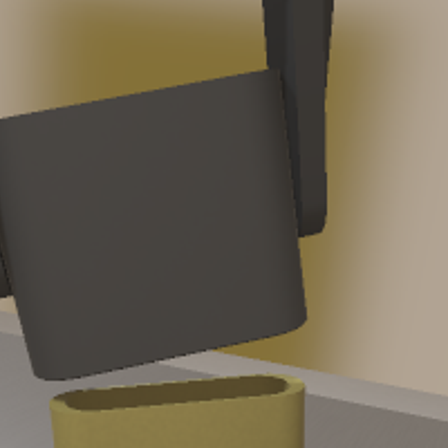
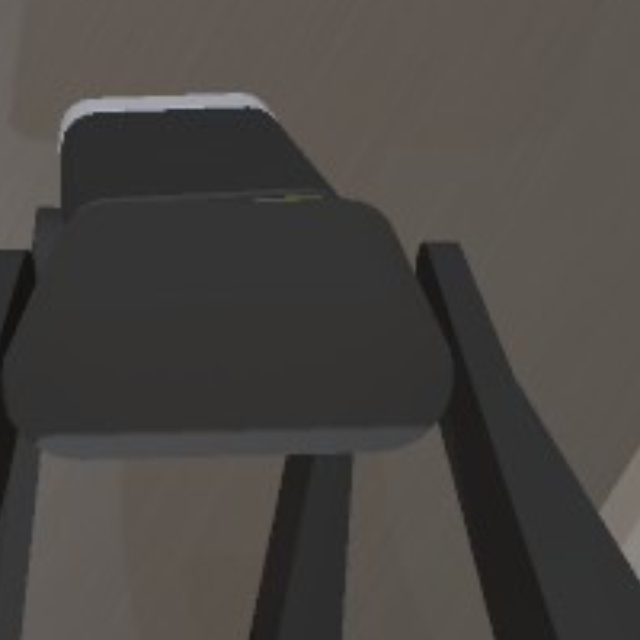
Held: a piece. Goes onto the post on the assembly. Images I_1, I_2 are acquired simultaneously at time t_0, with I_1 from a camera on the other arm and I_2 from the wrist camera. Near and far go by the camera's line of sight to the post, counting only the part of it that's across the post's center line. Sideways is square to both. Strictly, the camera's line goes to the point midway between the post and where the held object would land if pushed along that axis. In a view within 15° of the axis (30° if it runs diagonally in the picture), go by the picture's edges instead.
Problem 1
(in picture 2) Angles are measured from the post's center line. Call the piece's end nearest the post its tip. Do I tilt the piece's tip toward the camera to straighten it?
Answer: Yes.
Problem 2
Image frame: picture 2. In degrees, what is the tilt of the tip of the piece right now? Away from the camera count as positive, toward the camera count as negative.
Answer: +3°
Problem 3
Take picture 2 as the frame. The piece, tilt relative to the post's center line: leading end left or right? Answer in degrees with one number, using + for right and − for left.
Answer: 7
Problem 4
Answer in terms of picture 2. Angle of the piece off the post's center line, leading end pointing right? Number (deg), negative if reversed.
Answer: 7
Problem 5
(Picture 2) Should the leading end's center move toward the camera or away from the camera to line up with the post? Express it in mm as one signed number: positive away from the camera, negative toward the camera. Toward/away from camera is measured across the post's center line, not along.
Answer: 3.4
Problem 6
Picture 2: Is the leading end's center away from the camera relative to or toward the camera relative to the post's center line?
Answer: Toward
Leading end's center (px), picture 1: [171, 344]
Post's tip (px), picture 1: [178, 392]
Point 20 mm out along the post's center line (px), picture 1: [171, 239]
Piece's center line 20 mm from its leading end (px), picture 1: [142, 192]
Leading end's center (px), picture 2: [227, 260]
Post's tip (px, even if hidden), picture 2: [223, 272]
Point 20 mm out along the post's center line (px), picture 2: [250, 341]
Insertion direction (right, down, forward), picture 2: [-0.17, -0.27, 0.95]
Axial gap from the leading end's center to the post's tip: 5.7 mm
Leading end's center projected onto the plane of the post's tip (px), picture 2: [220, 244]
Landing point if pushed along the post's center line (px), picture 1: [173, 385]
